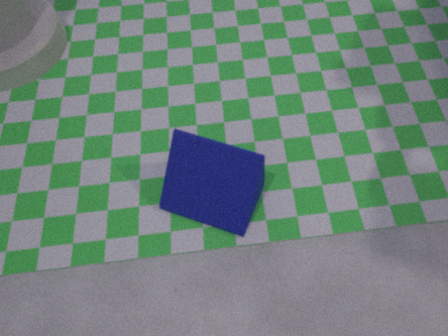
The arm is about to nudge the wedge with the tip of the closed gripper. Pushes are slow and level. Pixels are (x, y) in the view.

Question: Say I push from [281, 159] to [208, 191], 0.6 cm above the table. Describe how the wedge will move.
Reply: It slides, and turns clockwise by about 30° (seen from above).
